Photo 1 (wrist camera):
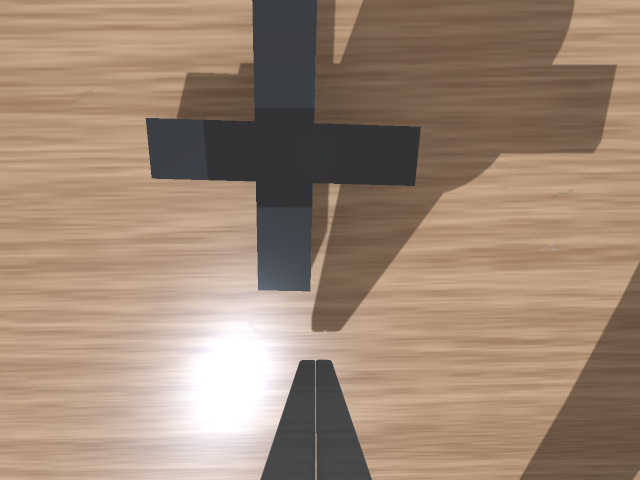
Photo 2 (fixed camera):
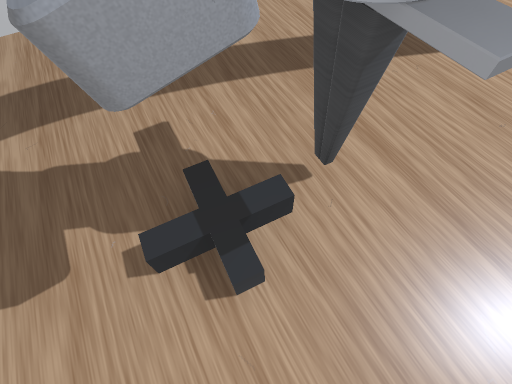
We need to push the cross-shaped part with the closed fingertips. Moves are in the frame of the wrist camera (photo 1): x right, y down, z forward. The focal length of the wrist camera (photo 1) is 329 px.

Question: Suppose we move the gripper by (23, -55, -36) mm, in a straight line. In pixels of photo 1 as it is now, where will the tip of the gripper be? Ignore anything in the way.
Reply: (399, 213)

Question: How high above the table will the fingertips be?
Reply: 35 mm

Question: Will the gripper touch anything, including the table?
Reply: No.
